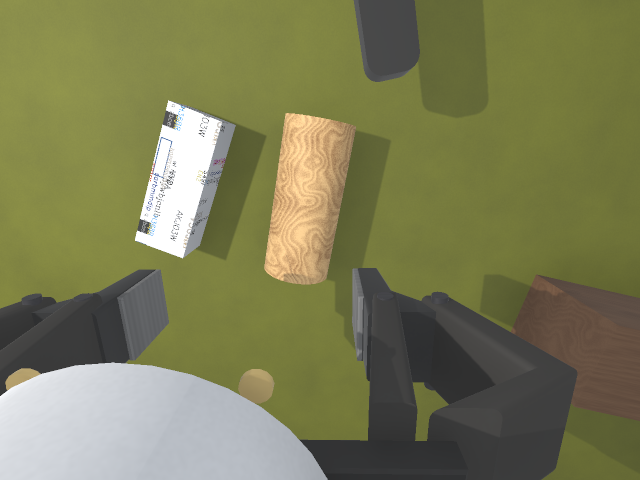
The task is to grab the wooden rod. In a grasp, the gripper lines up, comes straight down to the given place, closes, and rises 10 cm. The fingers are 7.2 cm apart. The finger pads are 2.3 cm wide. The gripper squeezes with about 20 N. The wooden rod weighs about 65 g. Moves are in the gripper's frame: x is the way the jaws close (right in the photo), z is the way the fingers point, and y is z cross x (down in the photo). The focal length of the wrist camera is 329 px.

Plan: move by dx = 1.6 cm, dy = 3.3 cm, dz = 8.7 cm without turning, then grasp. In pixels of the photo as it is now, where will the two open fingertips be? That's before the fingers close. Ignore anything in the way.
[258, 284] and [367, 284]

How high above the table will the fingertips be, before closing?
1.0 cm

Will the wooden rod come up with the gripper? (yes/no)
no
